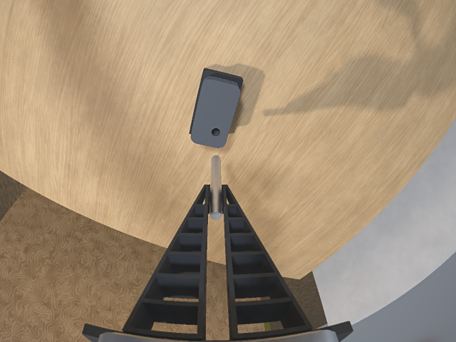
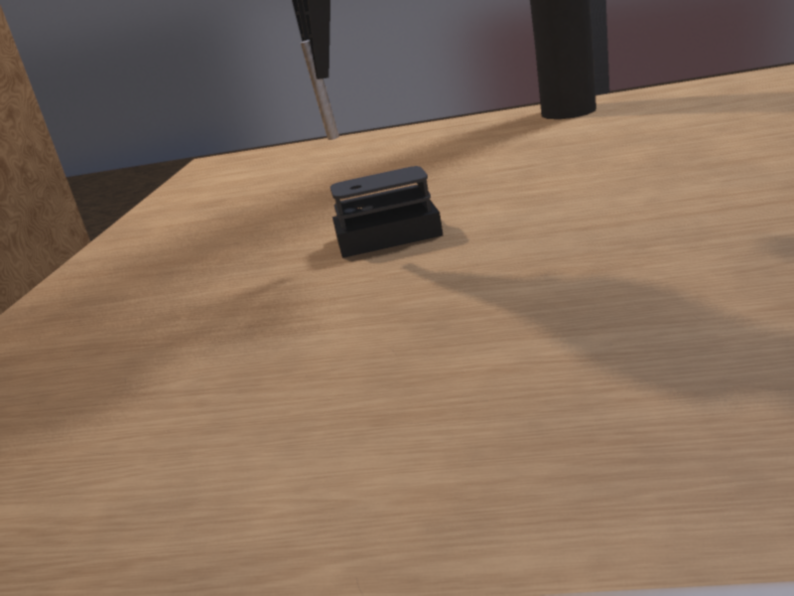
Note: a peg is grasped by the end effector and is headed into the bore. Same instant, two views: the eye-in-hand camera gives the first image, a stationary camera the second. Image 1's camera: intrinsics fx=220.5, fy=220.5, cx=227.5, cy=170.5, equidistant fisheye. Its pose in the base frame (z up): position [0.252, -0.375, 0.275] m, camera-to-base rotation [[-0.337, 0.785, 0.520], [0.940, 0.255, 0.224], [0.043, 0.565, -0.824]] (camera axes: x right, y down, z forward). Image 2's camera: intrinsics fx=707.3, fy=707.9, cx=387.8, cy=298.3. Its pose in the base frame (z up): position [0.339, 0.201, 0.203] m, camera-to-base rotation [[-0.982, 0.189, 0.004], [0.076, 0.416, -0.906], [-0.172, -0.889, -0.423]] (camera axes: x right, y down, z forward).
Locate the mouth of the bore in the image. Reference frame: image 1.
(215, 132)

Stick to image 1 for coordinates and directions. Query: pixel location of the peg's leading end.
(216, 159)

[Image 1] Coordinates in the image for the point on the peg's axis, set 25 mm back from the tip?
(215, 175)

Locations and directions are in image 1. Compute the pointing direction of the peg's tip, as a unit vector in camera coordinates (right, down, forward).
[-0.04, -0.62, 0.78]

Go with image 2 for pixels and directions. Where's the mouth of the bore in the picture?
(355, 187)

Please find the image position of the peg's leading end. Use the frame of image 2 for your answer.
(333, 138)

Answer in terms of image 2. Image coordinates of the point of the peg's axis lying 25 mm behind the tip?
(324, 105)

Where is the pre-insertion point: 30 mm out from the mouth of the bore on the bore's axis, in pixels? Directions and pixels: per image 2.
(348, 150)

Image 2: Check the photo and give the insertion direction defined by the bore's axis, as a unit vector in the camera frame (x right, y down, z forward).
[0.17, 0.89, 0.42]

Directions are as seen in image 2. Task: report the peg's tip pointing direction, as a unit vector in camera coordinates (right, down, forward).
[0.24, 0.87, 0.44]

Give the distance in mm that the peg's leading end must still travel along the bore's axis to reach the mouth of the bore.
42 mm

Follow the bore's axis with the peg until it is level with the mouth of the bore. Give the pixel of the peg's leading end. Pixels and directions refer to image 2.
(344, 190)

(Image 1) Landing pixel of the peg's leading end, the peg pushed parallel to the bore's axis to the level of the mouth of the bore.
(216, 140)

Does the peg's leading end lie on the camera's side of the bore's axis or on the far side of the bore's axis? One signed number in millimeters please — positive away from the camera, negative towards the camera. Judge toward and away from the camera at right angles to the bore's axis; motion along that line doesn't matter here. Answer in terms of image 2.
-3

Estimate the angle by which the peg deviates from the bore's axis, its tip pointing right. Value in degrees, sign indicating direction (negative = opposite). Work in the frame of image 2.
4

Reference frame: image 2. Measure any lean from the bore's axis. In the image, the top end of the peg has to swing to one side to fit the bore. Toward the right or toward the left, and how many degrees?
Toward the right, 4°

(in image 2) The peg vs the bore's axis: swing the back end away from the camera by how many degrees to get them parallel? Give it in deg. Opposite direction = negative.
1

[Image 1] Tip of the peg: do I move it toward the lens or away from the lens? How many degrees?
Away from the lens, 4°
